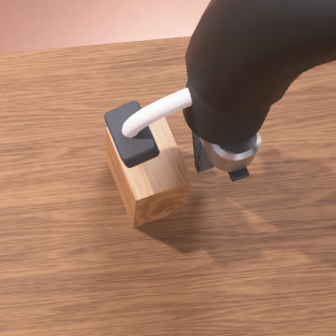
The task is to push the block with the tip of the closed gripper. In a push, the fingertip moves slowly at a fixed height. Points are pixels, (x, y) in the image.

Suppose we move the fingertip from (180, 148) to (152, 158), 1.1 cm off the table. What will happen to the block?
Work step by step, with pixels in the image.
In the image, it goes mostly left.
The center of mass is at (146, 170). Projected to the push's height, it's at (145, 181).
The push's line passes above the center of mass.
Pushing left, above the center of mass, turns it counterclockwise.
Answer: It slides, and turns counterclockwise by about 5° (seen from above).
